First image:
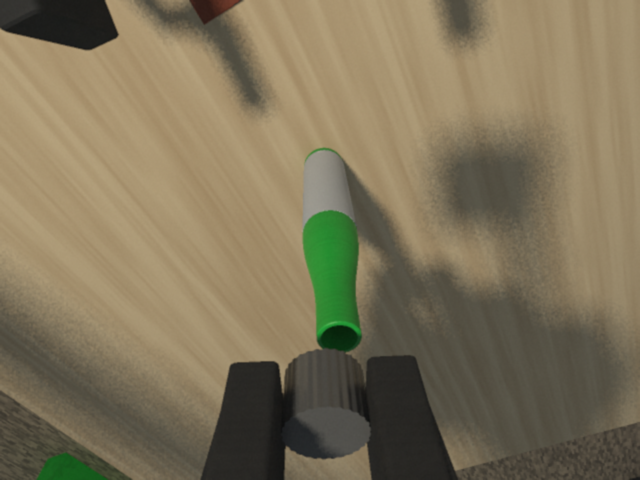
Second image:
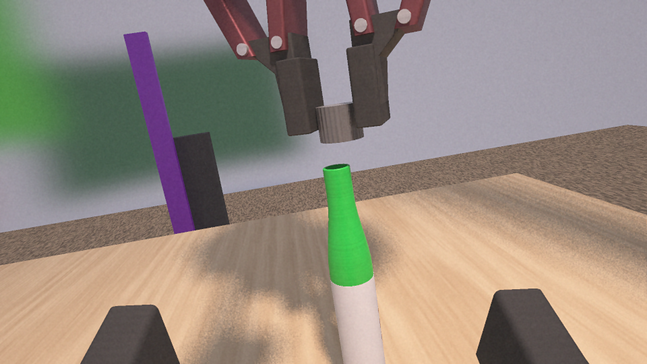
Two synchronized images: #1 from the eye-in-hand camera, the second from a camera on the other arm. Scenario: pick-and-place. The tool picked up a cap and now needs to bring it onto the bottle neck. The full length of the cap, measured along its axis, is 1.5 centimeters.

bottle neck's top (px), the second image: [336, 166]
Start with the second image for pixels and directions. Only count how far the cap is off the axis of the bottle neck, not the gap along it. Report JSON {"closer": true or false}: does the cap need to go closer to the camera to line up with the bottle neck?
{"closer": false}
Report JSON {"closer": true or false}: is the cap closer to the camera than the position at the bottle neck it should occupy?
{"closer": true}
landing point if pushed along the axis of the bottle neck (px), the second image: [345, 166]
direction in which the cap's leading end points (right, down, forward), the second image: [0.15, 0.96, 0.23]
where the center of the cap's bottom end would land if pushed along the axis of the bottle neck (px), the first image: [322, 339]
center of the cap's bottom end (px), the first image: [323, 375]
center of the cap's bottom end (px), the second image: [342, 139]
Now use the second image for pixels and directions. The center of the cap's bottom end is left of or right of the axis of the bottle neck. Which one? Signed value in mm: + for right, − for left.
4.2
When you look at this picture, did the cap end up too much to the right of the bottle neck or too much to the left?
right
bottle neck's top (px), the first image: [339, 338]
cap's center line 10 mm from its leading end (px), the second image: [338, 115]
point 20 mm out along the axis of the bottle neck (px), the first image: [345, 407]
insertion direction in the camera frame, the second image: [0.15, 0.96, 0.23]
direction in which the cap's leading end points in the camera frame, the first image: [-0.03, -0.54, 0.84]
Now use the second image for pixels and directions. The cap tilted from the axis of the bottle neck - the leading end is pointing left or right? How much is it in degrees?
0°
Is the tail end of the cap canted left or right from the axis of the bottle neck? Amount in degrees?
0°
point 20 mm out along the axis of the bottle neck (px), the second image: [329, 120]
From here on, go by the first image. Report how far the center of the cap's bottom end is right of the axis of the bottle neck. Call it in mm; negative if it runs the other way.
-4.4
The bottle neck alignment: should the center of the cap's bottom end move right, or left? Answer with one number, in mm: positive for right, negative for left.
4.4
